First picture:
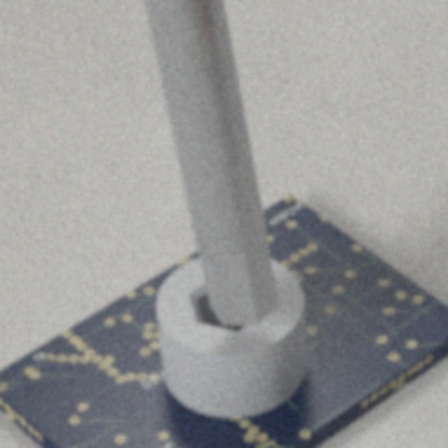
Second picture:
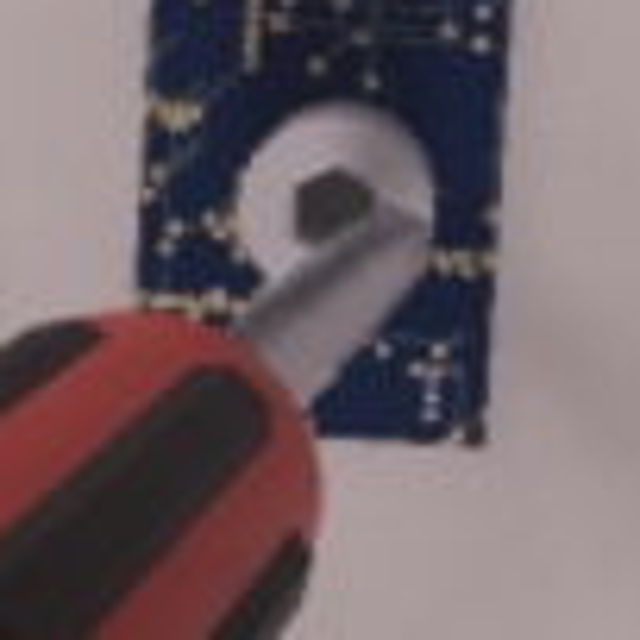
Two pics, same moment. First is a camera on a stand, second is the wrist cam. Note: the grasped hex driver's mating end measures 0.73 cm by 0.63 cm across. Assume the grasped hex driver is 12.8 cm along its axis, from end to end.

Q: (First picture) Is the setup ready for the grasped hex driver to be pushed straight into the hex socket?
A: No. Tilt the grasped hex driver's rear end 6 degrees to the right and 6 degrees nearer to the camera, pivoting on its tip. Turn it 11 degrees clockwise, as seen from its rear end. Move the grasped hex driver 1.6 mm to the left and 4.8 mm further from the camera. Then push it straight in.
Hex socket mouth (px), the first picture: (230, 301)
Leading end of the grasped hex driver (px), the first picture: (245, 308)
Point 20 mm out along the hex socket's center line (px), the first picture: (220, 158)
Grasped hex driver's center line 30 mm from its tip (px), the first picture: (196, 65)
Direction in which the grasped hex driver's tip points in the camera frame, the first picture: [0.13, 0.76, 0.63]
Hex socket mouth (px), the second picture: (335, 211)
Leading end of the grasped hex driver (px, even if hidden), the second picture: (390, 243)
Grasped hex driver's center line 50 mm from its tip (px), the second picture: (249, 382)
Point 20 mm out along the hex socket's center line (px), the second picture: (321, 253)
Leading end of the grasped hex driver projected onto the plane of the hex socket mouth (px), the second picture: (392, 236)
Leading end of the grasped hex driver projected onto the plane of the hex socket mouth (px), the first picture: (246, 332)
